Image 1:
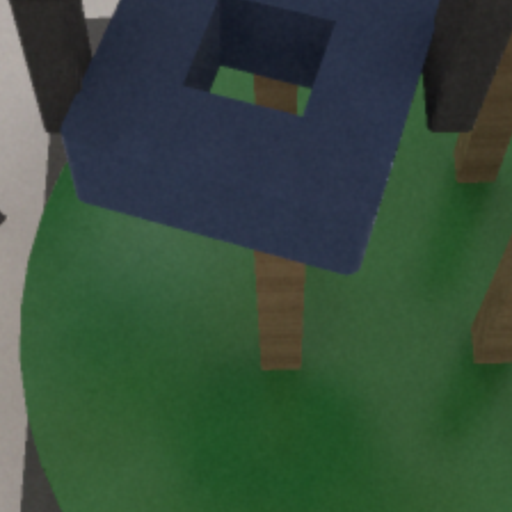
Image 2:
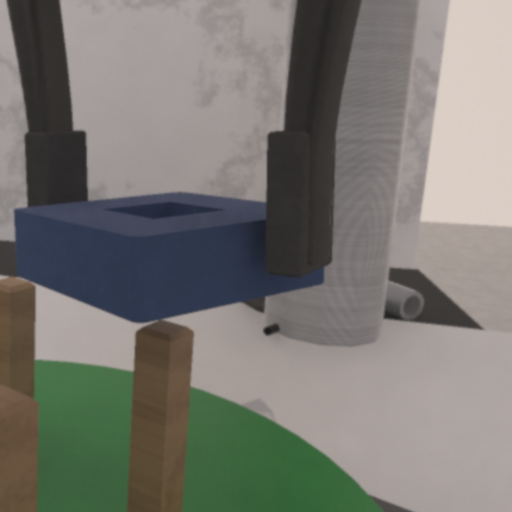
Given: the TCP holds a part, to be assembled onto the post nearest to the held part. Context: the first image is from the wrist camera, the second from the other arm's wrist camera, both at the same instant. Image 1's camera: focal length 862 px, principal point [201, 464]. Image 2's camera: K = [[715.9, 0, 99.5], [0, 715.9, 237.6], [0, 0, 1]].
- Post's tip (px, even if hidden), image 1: [279, 205]
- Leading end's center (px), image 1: [255, 121]
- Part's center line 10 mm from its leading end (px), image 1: [259, 70]
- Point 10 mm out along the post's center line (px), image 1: [278, 164]
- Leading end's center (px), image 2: [163, 279]
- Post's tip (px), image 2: [165, 326]
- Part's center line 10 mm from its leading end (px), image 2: [163, 226]
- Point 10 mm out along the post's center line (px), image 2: [168, 278]
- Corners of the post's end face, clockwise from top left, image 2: [143, 326], [161, 319], [187, 326], [169, 334]
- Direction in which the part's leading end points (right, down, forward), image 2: [0.03, 0.98, 0.17]
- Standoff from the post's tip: 12 mm
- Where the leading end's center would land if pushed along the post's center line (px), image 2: [160, 338]
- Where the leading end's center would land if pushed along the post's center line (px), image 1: [258, 172]

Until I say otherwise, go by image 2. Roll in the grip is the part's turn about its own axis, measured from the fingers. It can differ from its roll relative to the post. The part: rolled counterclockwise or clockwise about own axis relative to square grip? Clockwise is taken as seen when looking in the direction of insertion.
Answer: Clockwise

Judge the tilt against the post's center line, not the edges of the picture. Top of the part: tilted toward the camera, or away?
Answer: Away

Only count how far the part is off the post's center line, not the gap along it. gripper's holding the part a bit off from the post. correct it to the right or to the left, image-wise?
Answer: to the right

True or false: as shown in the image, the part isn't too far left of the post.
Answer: False

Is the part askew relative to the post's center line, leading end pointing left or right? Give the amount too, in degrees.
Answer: Right, 4 degrees

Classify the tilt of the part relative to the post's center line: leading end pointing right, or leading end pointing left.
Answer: Right

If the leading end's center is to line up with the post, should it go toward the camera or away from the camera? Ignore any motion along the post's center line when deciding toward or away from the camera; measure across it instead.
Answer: Away

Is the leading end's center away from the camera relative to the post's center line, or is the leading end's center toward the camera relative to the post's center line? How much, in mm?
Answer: Toward, 7 mm

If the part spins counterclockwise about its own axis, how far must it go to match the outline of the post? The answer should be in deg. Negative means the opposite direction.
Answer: 18

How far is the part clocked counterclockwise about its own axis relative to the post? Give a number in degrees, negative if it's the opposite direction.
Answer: -18
